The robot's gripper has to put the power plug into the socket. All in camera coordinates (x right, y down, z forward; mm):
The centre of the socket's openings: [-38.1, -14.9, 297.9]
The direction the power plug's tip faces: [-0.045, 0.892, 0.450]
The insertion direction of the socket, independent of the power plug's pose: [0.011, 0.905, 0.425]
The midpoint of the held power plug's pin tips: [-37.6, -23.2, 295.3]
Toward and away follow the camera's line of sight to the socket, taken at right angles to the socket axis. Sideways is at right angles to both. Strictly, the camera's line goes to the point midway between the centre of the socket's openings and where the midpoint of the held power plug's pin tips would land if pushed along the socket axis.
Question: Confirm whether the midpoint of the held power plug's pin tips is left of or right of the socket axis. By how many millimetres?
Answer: right, 1 mm

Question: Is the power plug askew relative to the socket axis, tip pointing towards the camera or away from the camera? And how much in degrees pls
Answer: away, 2°

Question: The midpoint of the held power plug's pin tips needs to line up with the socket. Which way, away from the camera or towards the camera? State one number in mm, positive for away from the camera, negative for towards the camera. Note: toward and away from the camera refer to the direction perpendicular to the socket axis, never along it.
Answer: -1

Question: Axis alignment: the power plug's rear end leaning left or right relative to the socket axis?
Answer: right
